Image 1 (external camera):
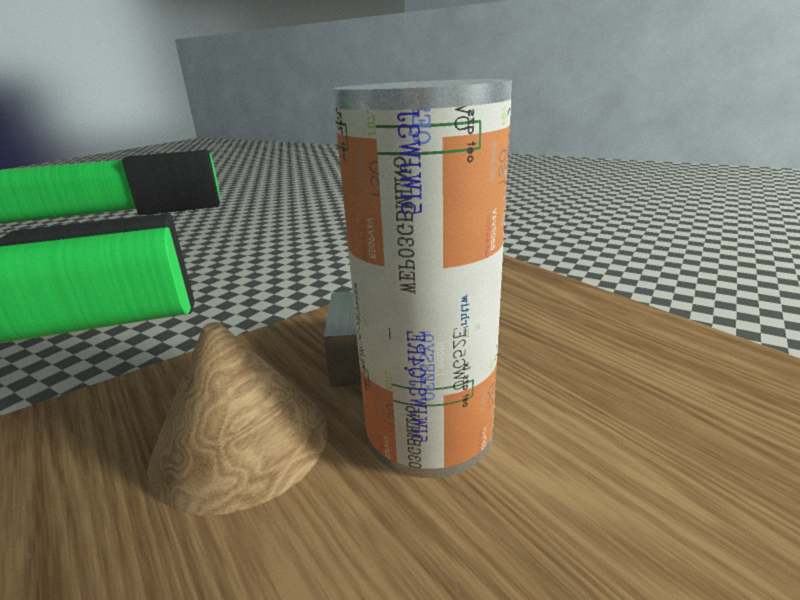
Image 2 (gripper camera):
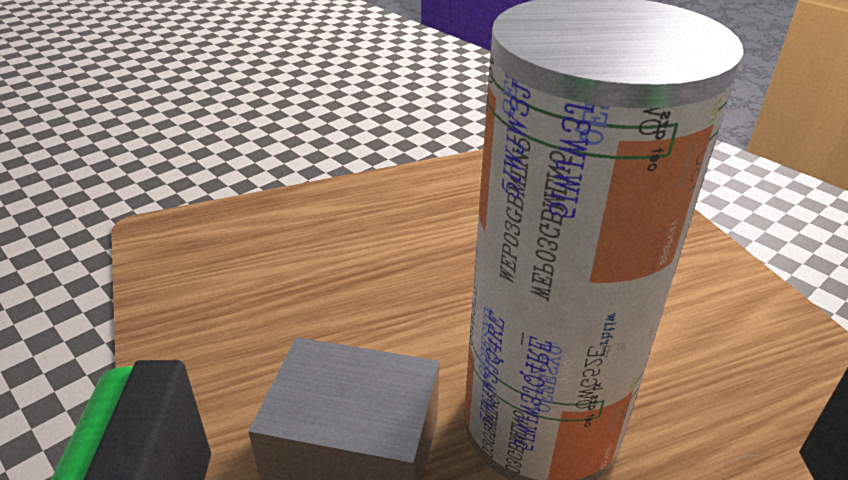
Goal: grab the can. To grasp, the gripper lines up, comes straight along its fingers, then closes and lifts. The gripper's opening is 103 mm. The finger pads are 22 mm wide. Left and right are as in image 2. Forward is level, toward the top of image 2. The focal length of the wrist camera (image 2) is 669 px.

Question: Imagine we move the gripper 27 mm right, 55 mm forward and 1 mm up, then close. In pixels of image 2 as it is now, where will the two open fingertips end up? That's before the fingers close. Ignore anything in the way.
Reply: (379, 215) and (824, 215)

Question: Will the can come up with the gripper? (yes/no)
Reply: no
